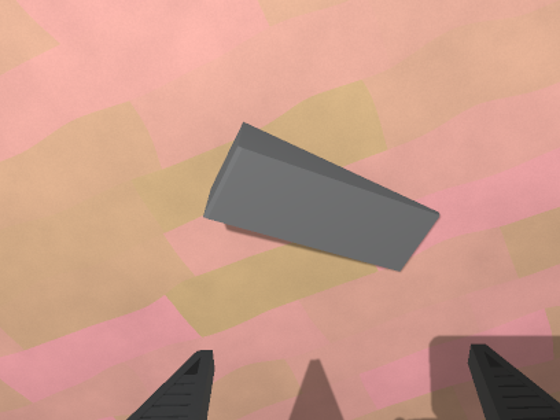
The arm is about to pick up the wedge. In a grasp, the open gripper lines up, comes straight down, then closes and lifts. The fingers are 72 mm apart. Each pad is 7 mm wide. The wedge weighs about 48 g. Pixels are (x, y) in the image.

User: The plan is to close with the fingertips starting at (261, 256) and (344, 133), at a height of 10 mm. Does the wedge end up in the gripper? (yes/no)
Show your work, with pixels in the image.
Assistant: Way in: clear.
The fingers overlap it by 8 mm from their tips.
Width at the pads: 36 mm
Once gripped, the pads press on it head-on.
Weight: about 48 g
Center of mass: (301, 198), 1 mm horizontally from the middle of where it's gripped
The pads can hold that.
Answer: yes
